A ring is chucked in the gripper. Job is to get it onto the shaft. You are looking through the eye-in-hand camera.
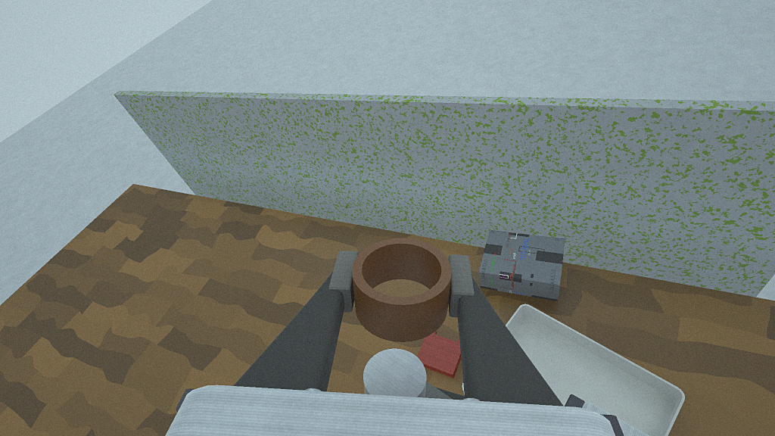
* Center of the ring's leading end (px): (401, 304)
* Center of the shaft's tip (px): (394, 374)
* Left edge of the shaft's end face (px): (363, 374)
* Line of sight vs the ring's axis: 43 deg
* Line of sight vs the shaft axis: 34 deg
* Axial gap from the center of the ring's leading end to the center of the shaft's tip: 30 mm
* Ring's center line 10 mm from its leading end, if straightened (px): (401, 283)
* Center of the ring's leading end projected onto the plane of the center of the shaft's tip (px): (400, 357)
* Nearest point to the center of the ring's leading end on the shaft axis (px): (394, 321)
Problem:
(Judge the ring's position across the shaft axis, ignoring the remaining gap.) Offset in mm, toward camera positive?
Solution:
-8 mm
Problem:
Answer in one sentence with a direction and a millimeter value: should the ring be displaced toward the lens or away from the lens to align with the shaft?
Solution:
It should be displaced 8 mm toward the lens.
